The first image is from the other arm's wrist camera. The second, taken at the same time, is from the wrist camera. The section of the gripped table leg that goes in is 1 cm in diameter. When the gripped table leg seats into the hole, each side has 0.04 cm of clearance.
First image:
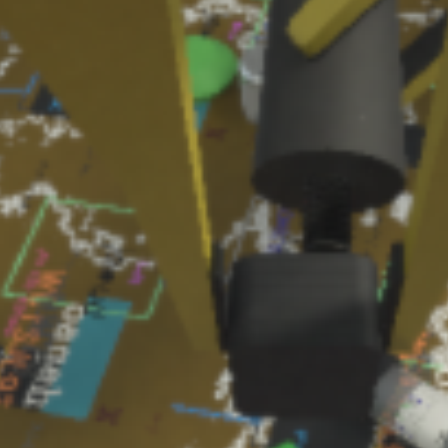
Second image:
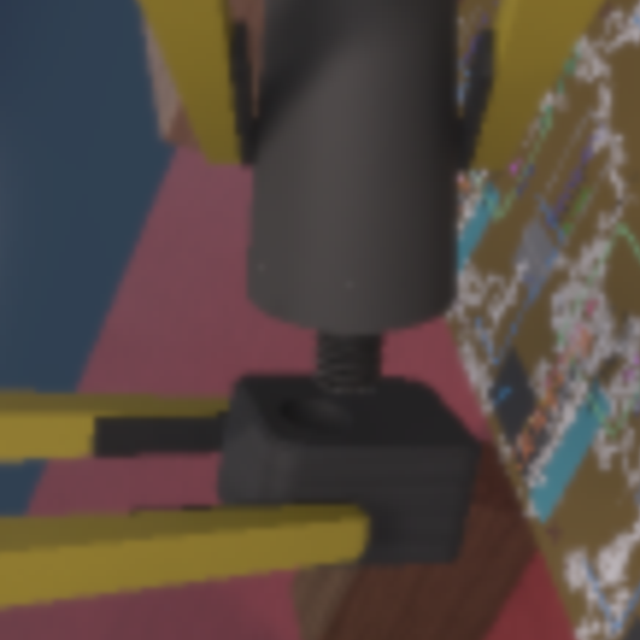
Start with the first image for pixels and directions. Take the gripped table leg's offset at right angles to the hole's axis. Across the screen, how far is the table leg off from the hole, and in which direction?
1.8 mm to the right

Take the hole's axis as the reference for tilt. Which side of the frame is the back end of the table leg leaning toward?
Right

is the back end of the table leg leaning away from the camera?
no

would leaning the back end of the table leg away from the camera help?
yes

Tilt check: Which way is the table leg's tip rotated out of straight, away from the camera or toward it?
The tip is rotated 9° away from the camera.

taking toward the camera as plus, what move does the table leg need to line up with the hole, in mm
+3.2 mm

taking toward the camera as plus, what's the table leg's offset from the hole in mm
-3.2 mm

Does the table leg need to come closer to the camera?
Yes.
